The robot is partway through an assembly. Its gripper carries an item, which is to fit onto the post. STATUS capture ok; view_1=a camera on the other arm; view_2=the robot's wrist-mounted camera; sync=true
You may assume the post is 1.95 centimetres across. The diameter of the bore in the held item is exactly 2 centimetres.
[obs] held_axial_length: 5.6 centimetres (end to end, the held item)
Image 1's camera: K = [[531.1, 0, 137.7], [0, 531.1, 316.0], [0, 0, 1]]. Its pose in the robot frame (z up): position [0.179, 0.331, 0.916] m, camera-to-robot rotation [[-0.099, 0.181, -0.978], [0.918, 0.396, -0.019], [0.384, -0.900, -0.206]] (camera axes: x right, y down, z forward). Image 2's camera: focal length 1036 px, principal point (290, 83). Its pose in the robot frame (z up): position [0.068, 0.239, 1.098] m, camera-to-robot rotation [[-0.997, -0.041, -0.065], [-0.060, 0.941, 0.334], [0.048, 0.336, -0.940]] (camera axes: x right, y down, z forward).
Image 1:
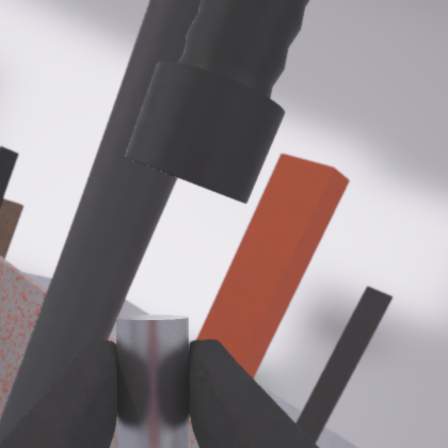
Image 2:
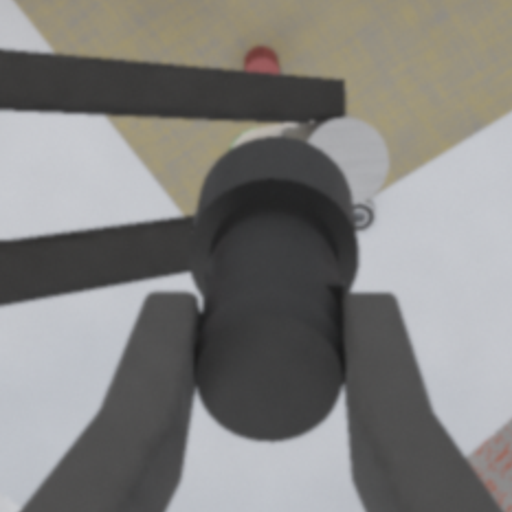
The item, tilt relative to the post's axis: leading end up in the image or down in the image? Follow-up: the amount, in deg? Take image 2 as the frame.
Up, 22°
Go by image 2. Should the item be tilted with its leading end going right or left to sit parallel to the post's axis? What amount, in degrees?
Left, 10°
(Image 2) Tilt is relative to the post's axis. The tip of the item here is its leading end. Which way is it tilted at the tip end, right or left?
right
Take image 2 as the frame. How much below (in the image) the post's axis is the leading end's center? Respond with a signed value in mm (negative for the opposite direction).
+8.6
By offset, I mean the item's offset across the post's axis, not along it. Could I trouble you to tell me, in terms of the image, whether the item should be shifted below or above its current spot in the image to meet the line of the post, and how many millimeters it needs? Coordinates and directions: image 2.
Above, 8.6 mm
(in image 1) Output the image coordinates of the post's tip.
(152, 317)
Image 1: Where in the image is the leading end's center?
(185, 181)
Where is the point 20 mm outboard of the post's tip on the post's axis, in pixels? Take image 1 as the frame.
(151, 241)
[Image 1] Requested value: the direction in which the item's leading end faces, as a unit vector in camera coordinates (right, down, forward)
[-0.35, 0.90, 0.26]
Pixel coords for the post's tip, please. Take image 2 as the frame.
(346, 161)
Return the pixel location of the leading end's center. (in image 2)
(275, 208)
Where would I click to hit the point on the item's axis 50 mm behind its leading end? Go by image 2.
(269, 356)
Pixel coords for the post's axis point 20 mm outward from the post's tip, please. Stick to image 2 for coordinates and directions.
(369, 162)
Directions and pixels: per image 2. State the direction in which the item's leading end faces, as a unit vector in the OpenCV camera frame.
[0.00, -0.30, 0.95]
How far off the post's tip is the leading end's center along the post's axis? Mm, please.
31.8 mm
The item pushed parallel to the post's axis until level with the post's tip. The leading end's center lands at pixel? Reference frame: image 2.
(251, 201)
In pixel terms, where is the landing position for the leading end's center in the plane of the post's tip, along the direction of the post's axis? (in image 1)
(186, 323)
